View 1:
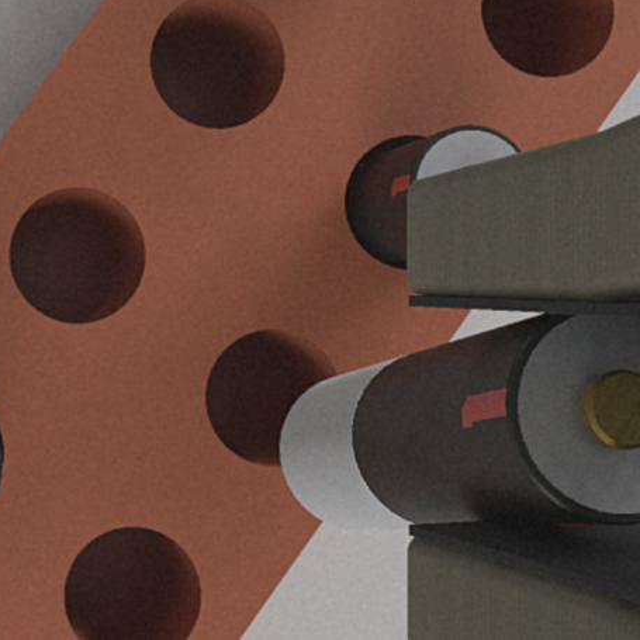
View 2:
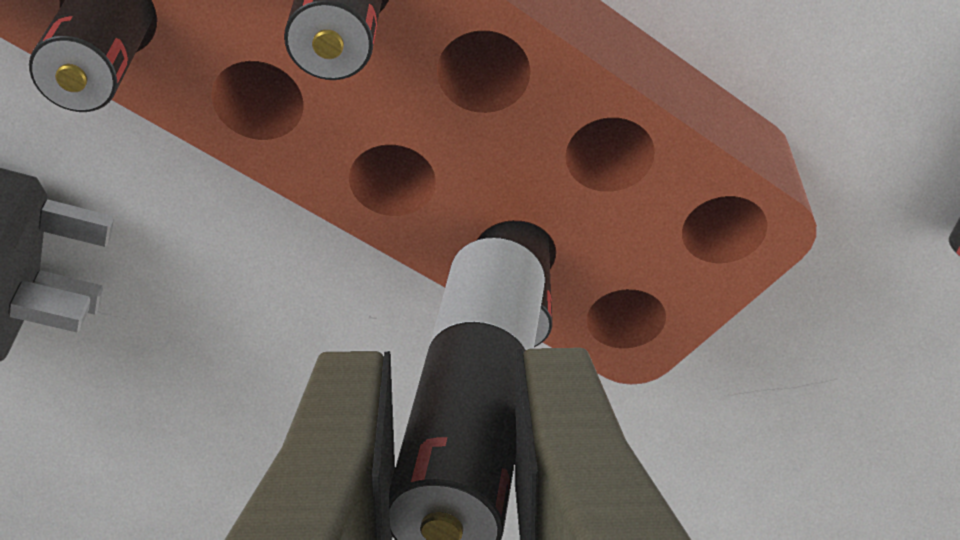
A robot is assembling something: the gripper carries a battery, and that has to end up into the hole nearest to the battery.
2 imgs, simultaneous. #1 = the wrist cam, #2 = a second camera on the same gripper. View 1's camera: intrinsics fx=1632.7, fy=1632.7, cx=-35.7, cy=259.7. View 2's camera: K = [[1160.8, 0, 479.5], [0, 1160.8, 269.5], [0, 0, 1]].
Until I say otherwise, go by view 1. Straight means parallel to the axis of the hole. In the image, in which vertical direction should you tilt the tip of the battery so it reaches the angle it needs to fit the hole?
Up
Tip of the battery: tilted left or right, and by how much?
Left by 4°
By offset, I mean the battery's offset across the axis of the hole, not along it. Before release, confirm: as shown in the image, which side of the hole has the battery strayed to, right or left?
Left
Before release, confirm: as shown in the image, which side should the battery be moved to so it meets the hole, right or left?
Right
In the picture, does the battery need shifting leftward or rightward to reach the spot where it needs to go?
It needs shifting rightward.
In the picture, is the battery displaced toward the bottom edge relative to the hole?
Yes
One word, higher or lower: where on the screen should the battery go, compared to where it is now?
higher
